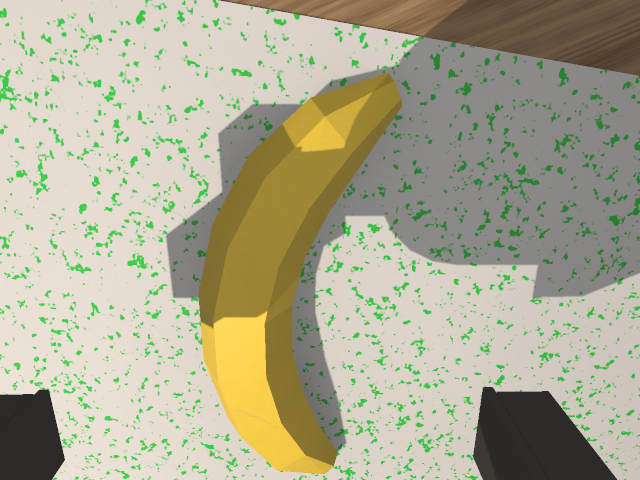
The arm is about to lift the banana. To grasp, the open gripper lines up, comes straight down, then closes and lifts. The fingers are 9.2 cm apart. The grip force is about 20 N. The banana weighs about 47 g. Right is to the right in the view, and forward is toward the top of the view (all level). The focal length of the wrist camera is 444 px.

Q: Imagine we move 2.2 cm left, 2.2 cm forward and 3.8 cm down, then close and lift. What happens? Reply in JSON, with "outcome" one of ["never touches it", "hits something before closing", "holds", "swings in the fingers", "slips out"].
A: {"outcome": "holds"}

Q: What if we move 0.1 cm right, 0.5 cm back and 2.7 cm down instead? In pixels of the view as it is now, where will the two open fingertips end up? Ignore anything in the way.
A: (118, 370) and (445, 369)
